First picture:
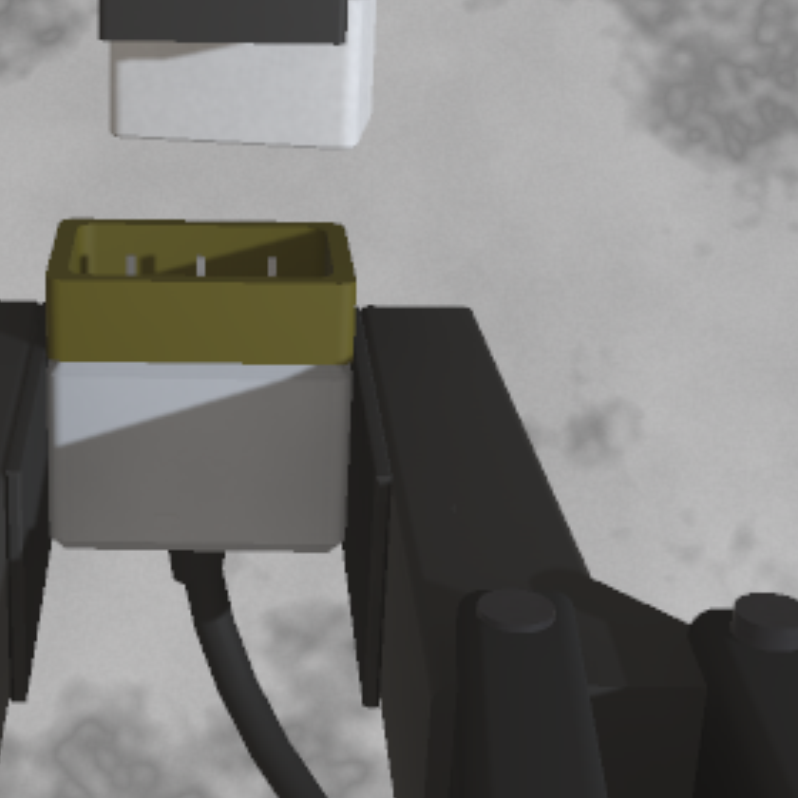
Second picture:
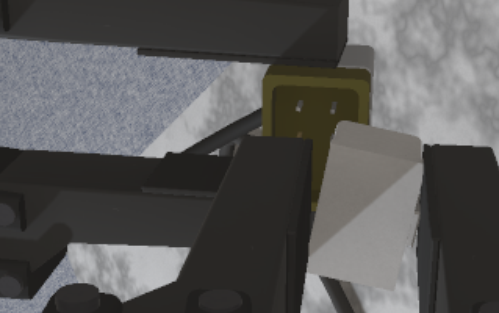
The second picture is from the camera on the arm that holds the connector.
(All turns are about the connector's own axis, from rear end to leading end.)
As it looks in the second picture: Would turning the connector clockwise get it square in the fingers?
No
